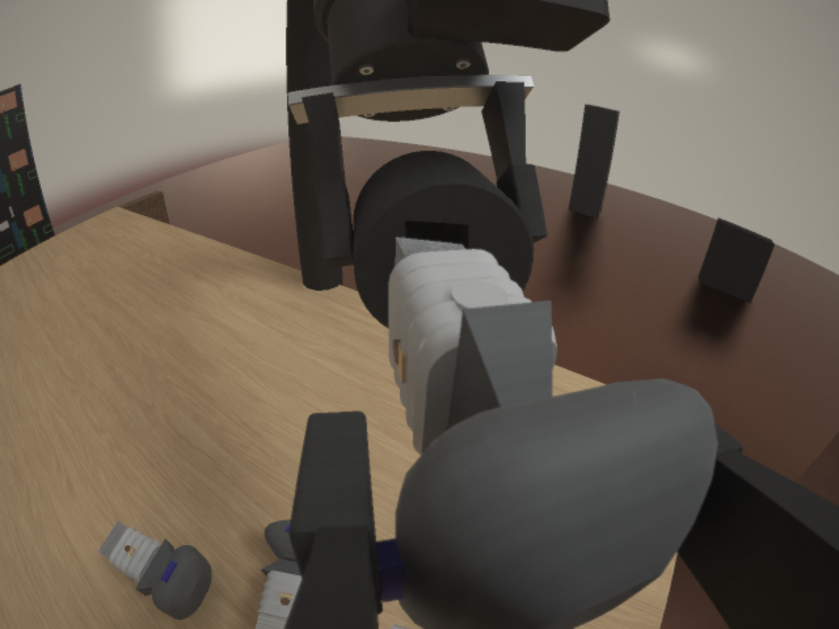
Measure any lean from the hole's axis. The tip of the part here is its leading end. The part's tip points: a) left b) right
a
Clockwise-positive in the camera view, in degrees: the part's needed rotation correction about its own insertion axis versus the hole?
-6°
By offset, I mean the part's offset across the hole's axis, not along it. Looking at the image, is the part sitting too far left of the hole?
Yes
